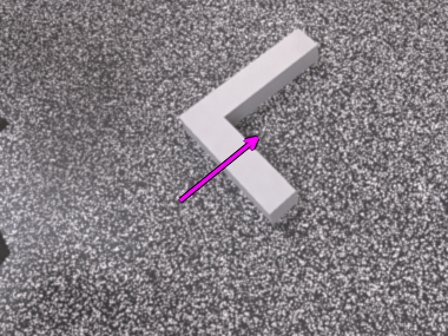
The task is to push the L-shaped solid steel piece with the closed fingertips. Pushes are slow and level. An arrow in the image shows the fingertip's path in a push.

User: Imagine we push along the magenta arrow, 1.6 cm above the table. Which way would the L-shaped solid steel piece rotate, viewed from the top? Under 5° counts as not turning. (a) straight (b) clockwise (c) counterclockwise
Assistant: c
